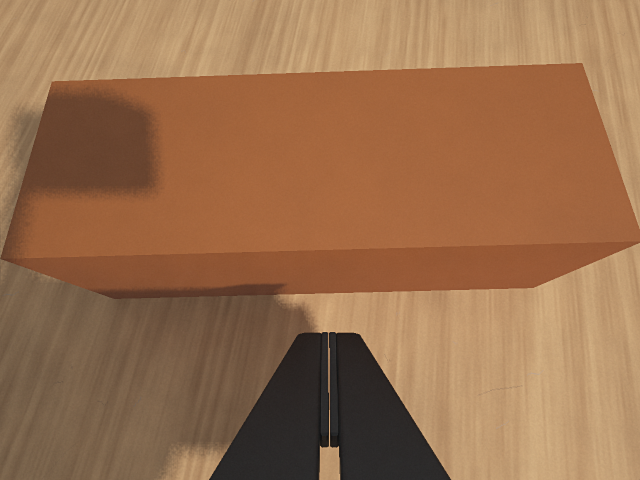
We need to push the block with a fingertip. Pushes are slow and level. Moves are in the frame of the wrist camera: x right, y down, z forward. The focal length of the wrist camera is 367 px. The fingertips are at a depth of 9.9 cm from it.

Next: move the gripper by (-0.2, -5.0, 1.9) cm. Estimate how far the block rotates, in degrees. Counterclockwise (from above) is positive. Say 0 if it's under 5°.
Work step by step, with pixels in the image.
The push goes from (328, 337) to (320, 164).
In the image, it goes mostly up.
The center of mass is at (318, 195). Projected to the push's height, it's at (316, 161).
The push's line passes through the center of mass.
Pushing up, through the center of mass, slides it with almost no turn.
Answer: 0

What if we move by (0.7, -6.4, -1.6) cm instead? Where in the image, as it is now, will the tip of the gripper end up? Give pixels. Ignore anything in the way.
(361, 72)
